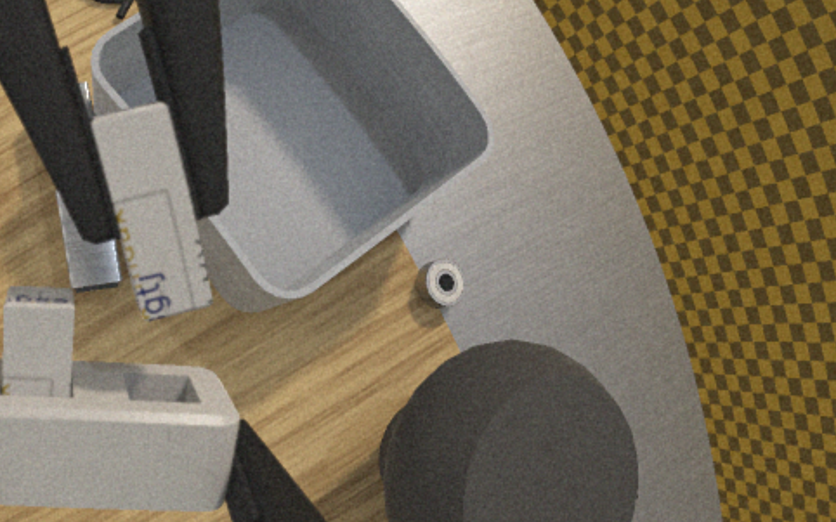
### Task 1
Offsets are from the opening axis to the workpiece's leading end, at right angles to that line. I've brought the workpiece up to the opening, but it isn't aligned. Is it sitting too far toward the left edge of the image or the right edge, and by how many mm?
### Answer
The right edge, 1 mm

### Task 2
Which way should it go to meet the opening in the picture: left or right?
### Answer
Left

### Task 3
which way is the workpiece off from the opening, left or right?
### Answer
right

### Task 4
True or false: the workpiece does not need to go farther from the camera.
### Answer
False

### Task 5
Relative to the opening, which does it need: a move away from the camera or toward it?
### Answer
away

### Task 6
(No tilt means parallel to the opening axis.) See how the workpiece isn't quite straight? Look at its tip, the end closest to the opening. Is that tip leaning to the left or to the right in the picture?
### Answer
Right
